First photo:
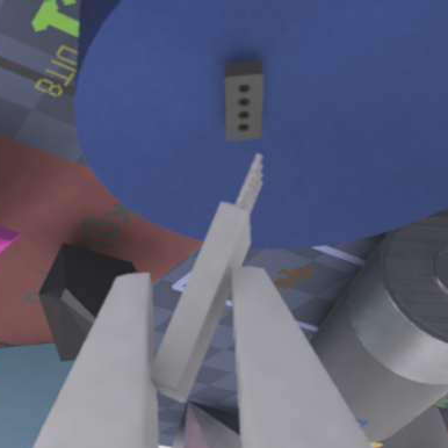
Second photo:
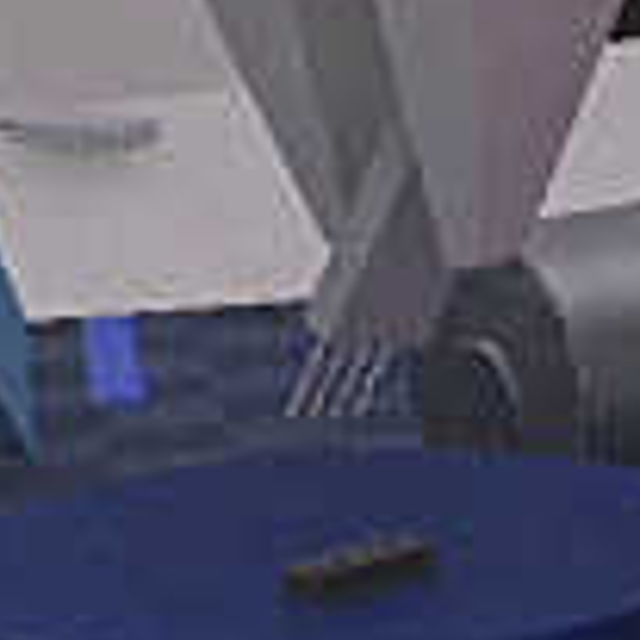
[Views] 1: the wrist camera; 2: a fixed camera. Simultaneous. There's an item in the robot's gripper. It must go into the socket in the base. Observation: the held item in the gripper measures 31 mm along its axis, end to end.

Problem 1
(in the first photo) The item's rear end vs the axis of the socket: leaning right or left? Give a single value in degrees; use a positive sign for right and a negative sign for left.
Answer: -26
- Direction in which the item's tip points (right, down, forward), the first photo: [0.40, -0.89, 0.21]
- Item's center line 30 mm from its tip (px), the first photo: (168, 387)
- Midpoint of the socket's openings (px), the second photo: (356, 554)
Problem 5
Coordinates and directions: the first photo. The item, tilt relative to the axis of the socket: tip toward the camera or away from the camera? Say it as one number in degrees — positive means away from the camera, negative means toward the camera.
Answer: -12
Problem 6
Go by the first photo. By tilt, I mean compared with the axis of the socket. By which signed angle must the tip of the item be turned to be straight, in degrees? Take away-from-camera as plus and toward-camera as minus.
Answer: +12°
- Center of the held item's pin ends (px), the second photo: (325, 416)
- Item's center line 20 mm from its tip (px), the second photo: (423, 202)
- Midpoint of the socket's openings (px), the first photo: (243, 109)
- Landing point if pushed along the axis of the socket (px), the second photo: (334, 556)
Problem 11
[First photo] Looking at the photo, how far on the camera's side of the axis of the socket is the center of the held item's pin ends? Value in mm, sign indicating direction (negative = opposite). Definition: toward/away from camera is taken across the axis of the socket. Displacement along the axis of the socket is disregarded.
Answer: 1.3
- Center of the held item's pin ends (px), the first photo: (259, 169)
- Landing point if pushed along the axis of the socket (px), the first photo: (251, 101)
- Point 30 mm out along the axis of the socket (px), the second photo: (331, 190)
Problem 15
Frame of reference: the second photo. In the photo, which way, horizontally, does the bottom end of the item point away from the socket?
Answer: Left
